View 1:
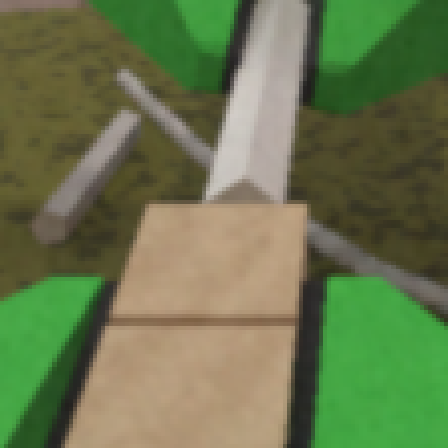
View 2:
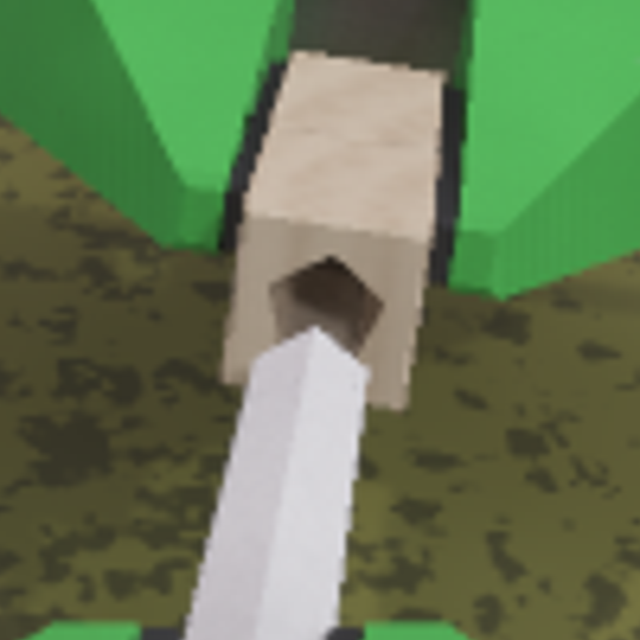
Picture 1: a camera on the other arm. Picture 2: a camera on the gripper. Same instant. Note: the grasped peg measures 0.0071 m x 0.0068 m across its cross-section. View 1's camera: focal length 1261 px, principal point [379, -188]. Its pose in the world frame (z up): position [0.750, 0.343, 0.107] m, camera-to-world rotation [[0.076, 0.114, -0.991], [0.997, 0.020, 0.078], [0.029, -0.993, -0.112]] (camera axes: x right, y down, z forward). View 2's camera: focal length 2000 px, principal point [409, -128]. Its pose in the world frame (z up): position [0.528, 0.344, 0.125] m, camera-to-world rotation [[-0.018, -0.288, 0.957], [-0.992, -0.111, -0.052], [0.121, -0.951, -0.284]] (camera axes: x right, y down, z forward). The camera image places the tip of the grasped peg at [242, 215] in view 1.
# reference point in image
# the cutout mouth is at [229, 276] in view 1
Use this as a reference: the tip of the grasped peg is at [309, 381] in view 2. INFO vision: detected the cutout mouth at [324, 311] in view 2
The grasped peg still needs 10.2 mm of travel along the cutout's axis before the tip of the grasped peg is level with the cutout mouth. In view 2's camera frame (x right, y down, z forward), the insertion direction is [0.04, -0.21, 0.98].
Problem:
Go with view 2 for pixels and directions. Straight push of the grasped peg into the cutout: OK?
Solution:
Not yet. Roll the grasped peg 3° clockwise, as seen from its back end. Then push it straight in.
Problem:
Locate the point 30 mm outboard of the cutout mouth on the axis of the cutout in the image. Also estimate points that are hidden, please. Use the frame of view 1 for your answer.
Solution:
[260, 121]
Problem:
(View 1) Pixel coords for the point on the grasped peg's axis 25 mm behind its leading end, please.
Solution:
[265, 101]
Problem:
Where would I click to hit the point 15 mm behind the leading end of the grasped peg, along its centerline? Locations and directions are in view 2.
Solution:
[286, 503]
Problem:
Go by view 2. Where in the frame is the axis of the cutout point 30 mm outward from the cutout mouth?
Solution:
[280, 548]
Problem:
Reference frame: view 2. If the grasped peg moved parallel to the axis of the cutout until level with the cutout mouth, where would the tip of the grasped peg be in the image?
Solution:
[322, 312]
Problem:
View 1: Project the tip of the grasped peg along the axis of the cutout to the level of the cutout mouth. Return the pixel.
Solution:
[230, 277]
